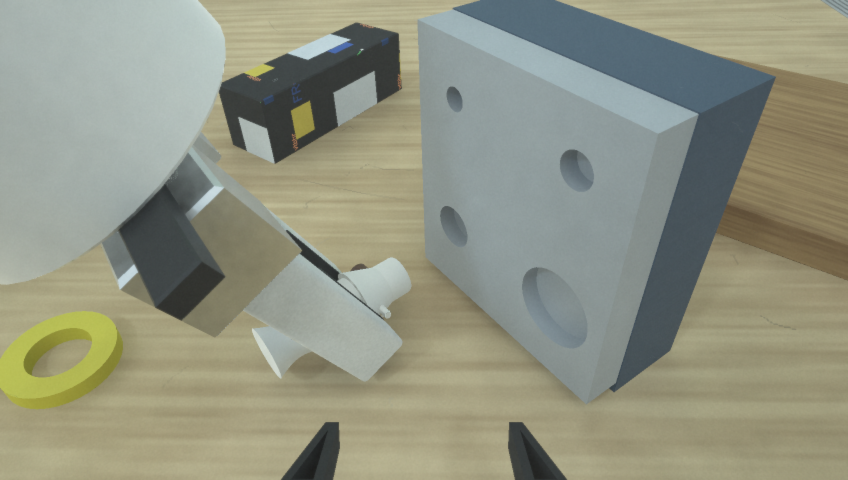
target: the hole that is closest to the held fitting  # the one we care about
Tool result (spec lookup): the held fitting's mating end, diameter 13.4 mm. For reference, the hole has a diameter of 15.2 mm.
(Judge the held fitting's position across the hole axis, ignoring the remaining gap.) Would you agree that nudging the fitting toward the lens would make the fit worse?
No
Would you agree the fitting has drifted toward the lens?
No
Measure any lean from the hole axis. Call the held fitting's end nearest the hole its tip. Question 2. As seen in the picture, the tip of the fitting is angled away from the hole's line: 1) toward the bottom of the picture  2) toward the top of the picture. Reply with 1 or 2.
2
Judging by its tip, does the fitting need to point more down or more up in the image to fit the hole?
down
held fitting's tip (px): [400, 274]
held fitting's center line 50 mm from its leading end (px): [268, 352]
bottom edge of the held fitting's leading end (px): [409, 290]
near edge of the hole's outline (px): [463, 221]
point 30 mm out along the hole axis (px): [378, 262]
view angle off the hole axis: 61°
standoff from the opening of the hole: 20.2 mm
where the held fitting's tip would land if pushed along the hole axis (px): [447, 250]
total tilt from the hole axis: 4°
